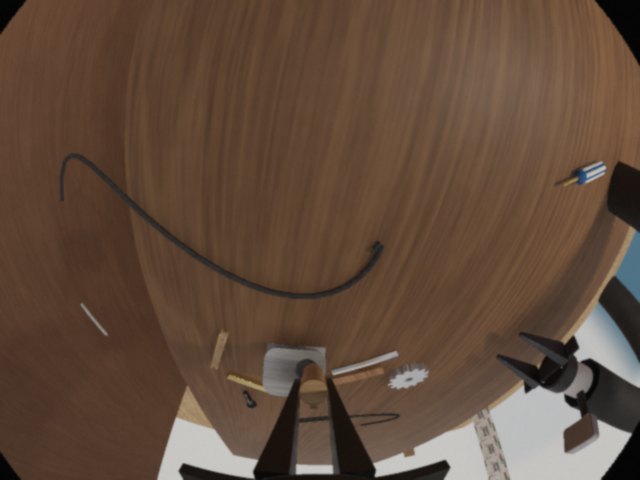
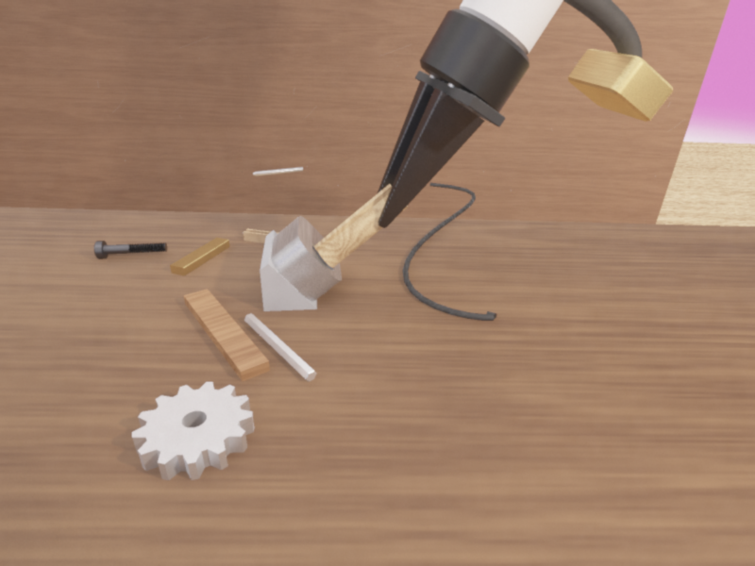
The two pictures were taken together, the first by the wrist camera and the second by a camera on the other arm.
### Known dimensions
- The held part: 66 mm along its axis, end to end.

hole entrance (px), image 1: [306, 369]
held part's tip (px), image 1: [313, 372]
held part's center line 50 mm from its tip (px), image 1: [313, 386]
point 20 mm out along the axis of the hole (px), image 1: [307, 374]
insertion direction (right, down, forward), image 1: [-0.04, 0.35, 0.94]
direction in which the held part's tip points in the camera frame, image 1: [0.01, 0.35, 0.94]
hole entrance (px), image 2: [325, 258]
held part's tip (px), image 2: [325, 257]
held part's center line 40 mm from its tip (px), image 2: [370, 221]
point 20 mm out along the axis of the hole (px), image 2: [346, 241]
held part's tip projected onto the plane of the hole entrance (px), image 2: [323, 259]
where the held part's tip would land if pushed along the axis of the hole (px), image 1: [313, 372]
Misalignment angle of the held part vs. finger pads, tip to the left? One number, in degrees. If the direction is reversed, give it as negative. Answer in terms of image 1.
0
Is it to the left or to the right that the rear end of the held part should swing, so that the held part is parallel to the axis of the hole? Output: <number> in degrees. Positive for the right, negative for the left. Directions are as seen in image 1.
+3
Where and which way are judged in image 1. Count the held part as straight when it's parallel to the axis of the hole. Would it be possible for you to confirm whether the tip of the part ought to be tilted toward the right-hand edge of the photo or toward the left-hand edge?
It ought to be tilted toward the left-hand edge.
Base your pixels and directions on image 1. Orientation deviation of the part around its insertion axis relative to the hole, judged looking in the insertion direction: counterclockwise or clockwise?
counterclockwise
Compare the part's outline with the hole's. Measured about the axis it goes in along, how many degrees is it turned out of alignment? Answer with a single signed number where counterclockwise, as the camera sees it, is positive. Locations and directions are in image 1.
+5 degrees
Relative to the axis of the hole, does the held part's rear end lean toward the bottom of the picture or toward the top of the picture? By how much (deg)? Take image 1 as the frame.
0°
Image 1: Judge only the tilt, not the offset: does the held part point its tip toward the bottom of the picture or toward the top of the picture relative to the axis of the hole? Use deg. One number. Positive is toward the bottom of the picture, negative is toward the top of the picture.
0
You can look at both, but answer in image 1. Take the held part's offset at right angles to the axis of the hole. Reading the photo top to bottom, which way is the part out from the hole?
Toward the bottom
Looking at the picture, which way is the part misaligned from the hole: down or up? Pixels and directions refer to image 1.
Down
